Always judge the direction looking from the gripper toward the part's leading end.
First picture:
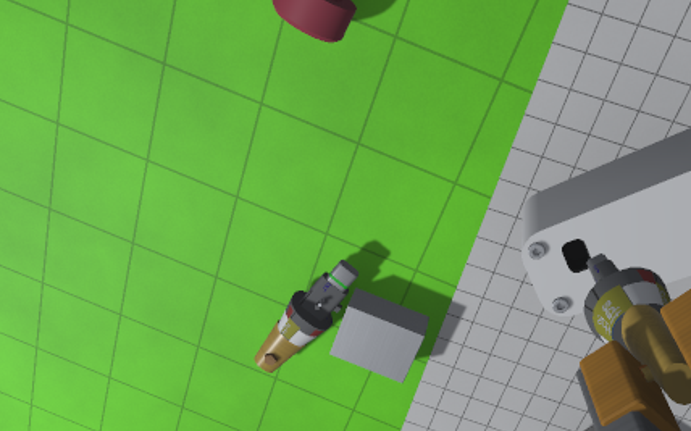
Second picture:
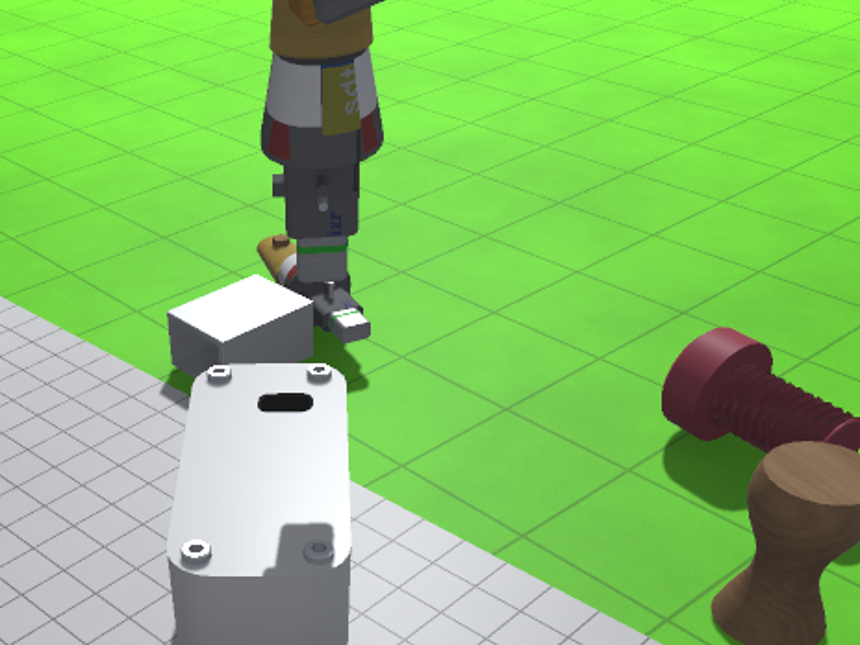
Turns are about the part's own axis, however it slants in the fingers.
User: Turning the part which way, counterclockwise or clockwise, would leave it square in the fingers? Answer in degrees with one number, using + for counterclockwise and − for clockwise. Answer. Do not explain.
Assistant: 16

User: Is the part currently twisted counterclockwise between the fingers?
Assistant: No
